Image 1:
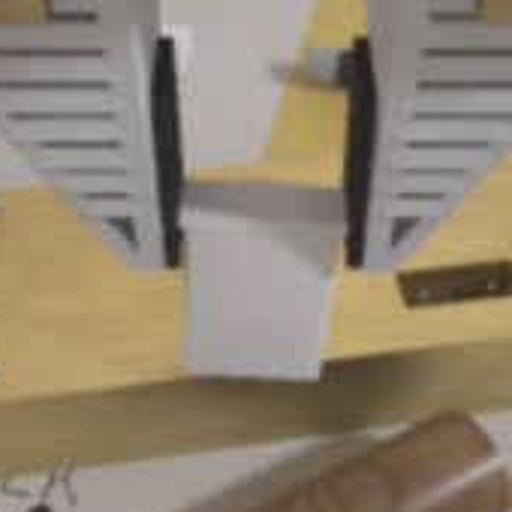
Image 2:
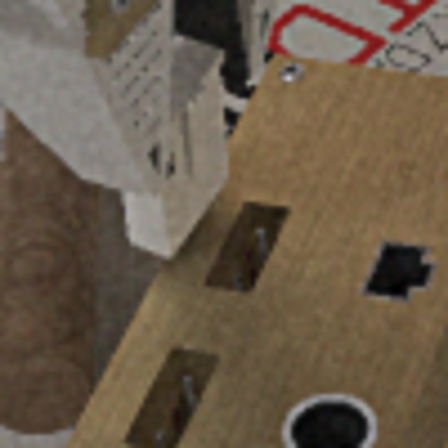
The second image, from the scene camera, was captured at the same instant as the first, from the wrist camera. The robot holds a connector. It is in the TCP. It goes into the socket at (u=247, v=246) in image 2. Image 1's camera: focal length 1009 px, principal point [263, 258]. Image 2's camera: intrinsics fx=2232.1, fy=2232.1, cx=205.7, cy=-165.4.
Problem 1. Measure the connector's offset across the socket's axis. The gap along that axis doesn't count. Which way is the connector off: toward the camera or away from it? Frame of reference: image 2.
Away from the camera, 8.7 mm.
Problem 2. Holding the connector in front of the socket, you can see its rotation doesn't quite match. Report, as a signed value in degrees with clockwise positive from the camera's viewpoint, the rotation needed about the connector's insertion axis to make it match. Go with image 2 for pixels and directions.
-9 degrees
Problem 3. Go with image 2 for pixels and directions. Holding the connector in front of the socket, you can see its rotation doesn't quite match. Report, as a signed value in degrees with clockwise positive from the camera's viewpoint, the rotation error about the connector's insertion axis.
+9 degrees
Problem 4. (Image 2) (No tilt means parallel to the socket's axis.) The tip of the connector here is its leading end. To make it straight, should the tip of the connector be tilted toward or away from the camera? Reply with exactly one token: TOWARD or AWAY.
TOWARD
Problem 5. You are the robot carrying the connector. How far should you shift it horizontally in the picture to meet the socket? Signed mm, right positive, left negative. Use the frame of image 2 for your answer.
+10.3 mm
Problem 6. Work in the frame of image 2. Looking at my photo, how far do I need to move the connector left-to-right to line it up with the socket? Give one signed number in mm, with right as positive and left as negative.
+10.3 mm
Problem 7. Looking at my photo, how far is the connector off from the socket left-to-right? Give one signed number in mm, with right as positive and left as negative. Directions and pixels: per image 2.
-10.3 mm
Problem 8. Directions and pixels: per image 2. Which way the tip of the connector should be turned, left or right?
It should be turned to the right.
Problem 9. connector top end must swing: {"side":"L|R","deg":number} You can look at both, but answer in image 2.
{"side":"L","deg":3}
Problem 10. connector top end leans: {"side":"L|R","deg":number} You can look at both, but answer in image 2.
{"side":"R","deg":3}
